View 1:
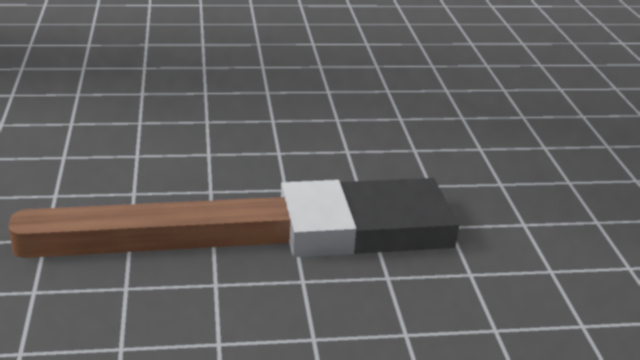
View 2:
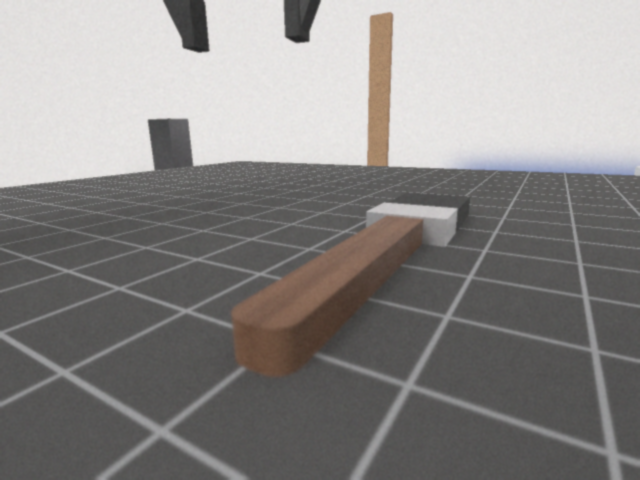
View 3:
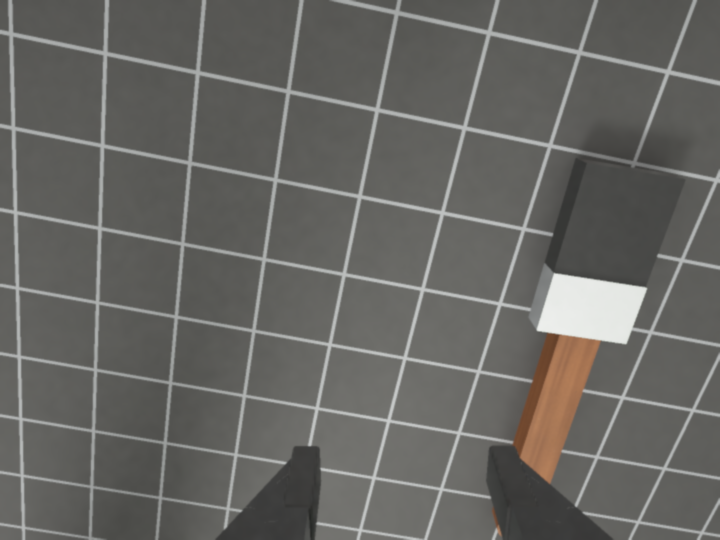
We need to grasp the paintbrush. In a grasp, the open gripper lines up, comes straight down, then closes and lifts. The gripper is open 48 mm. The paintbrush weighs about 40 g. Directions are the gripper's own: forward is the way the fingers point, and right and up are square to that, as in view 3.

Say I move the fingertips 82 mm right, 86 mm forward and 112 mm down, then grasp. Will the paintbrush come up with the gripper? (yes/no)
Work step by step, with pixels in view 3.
Open fingertips: [503, 526] and [599, 526]
Their height above the table: 6 mm
Way in: a finger hits the paintbrush at [505, 537].
Answer: no

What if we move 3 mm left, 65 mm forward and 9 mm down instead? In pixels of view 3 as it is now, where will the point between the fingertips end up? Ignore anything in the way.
[385, 373]

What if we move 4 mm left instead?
[390, 464]
